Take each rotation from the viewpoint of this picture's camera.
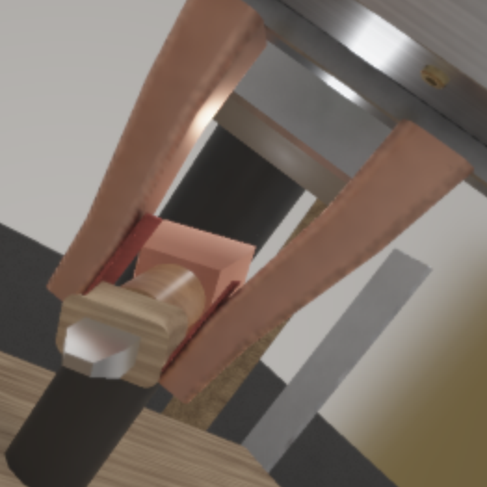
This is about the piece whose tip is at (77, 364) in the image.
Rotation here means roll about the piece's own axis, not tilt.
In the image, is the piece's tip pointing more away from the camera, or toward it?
Toward
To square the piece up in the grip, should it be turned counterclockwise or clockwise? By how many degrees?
21° clockwise
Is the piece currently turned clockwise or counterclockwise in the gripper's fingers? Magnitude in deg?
21° counterclockwise
